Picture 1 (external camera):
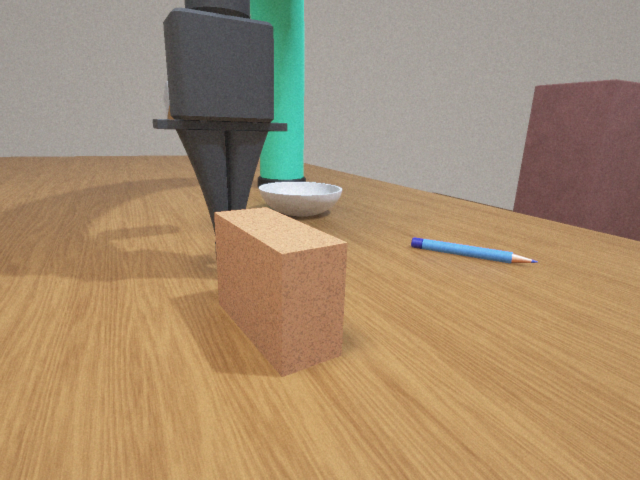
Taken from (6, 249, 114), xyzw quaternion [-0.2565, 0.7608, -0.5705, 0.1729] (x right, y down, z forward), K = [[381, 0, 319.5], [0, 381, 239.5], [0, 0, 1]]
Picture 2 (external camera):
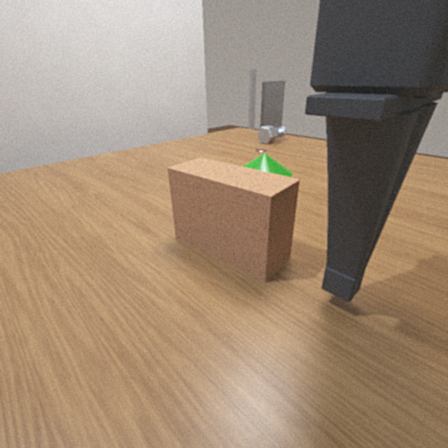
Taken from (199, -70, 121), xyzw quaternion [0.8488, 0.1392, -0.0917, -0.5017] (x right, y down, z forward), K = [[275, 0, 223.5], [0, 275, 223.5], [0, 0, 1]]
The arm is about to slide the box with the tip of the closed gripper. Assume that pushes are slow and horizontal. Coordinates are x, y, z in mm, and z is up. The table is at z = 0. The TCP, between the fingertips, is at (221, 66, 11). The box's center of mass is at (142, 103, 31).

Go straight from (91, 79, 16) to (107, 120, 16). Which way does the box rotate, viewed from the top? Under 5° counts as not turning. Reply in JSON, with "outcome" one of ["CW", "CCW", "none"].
{"outcome": "CW"}
